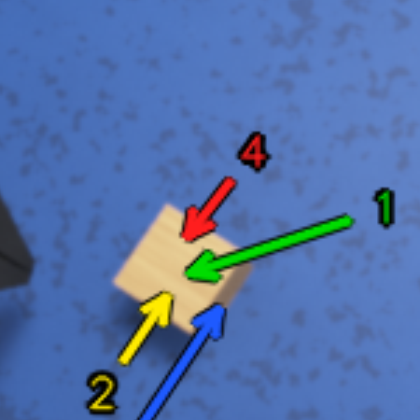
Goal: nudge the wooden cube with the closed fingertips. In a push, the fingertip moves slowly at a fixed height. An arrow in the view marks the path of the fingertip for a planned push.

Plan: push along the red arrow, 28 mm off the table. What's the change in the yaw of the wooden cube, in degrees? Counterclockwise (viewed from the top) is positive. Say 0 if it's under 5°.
15
